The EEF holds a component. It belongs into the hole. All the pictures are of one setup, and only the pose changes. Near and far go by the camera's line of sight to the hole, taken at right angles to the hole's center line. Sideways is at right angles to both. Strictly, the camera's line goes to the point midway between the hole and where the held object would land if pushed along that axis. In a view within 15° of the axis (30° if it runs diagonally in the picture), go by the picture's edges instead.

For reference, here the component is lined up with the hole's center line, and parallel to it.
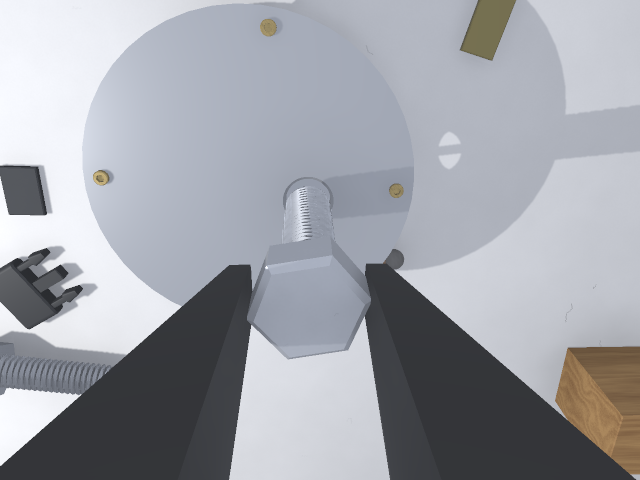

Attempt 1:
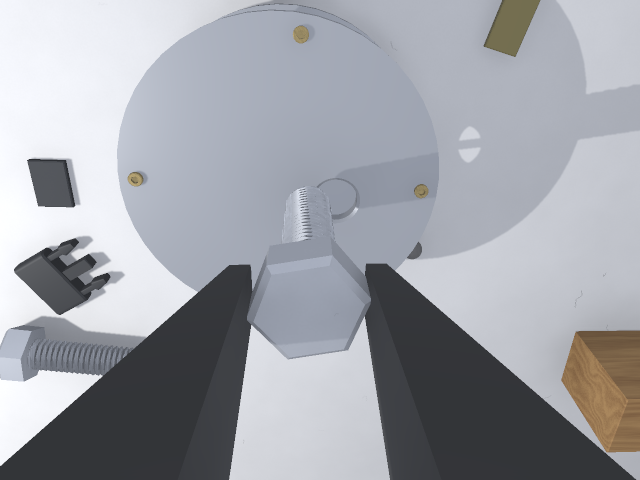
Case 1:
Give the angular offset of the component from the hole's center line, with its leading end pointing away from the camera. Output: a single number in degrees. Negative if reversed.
4
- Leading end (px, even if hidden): (308, 206)
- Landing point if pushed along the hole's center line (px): (308, 194)

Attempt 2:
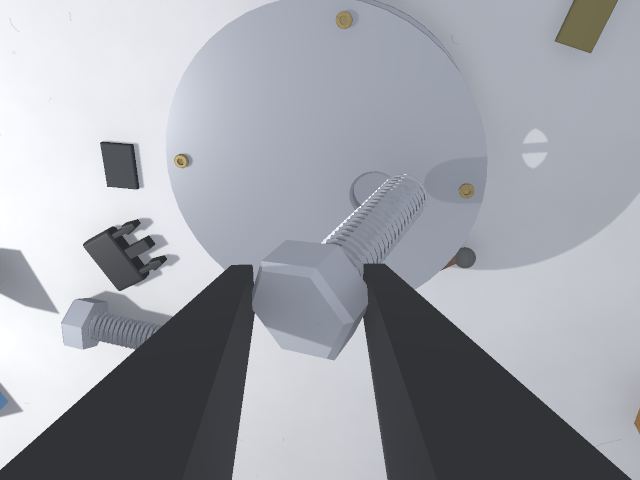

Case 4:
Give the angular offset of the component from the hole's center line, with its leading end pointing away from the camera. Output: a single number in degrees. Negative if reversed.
-6
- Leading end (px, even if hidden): (405, 195)
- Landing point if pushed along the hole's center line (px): (406, 184)

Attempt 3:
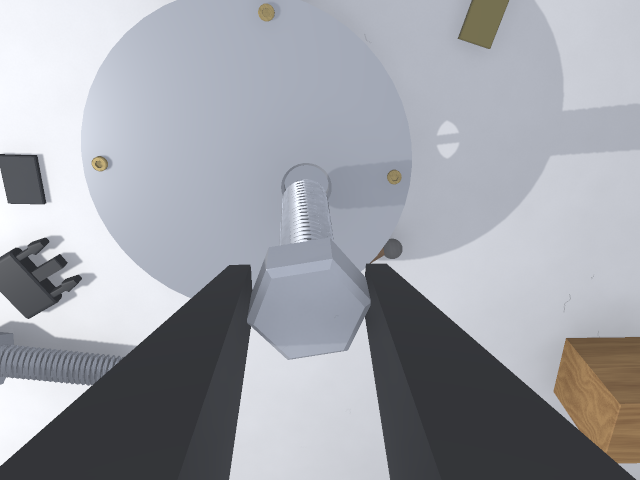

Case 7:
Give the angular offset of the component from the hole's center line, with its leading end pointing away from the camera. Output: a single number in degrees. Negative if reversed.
-3
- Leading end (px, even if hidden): (305, 199)
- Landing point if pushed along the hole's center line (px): (305, 192)

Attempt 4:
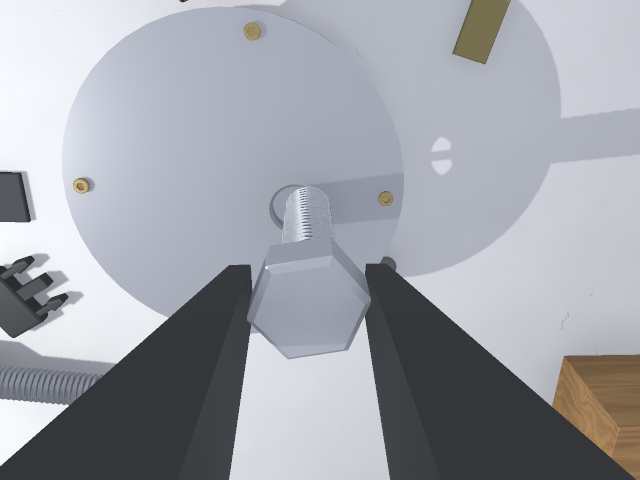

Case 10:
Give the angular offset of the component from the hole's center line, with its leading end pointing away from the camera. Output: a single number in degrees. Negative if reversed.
0
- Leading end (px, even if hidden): (308, 206)
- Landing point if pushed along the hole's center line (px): (308, 206)

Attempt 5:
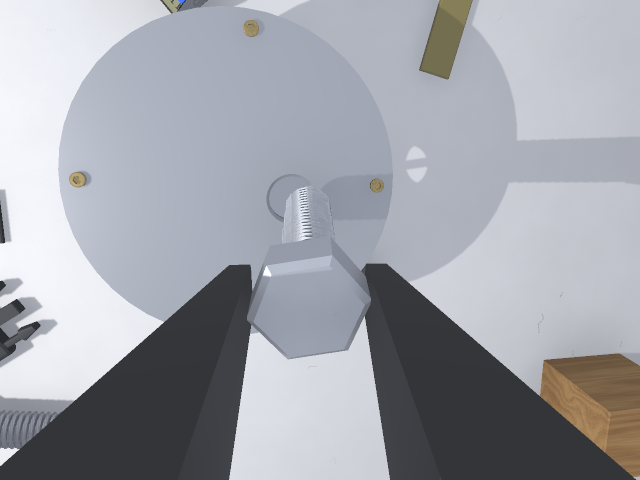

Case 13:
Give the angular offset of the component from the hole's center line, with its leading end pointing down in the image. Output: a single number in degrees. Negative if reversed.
-10
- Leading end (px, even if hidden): (308, 206)
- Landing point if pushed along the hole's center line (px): (305, 203)

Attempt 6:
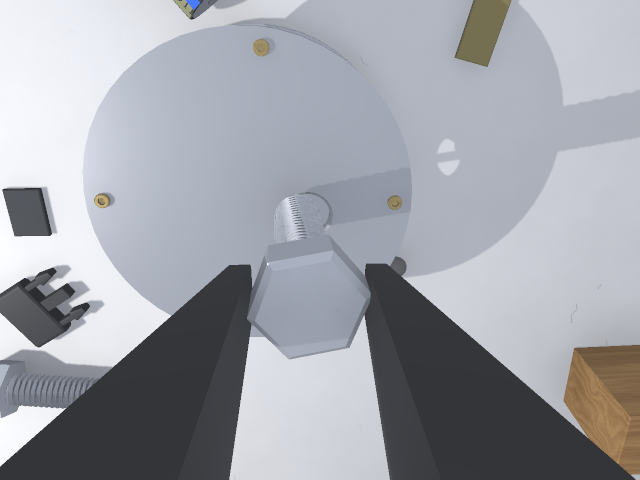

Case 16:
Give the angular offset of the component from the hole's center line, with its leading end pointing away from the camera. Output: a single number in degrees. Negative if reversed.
4
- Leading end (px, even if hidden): (297, 215)
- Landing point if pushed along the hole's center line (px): (297, 210)

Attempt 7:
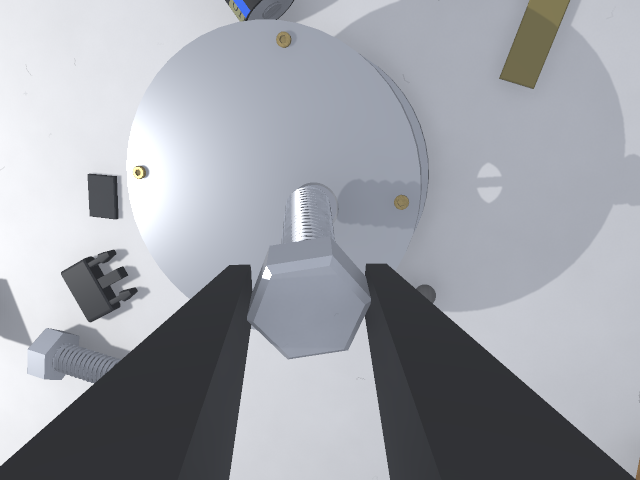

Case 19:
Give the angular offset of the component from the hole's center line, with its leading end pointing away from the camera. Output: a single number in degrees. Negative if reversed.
9
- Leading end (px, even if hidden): (308, 206)
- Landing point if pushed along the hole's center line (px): (314, 203)
